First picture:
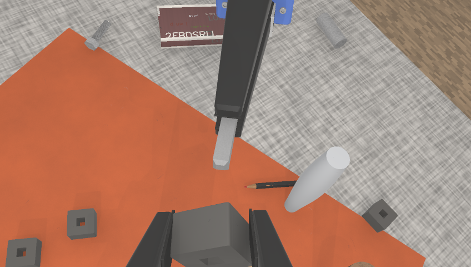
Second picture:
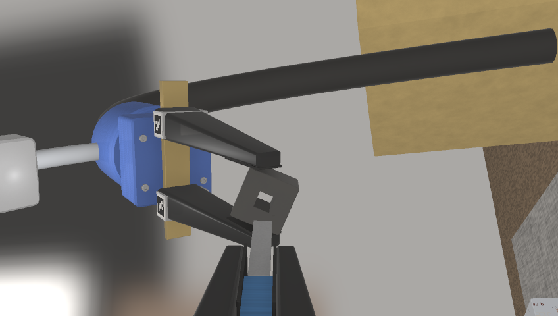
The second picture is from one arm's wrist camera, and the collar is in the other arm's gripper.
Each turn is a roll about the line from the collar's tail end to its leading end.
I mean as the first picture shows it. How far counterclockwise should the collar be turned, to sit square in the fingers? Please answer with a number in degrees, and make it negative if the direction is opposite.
-22.5
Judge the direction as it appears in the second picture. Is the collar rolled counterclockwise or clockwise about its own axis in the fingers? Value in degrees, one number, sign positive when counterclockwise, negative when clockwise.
-22.5
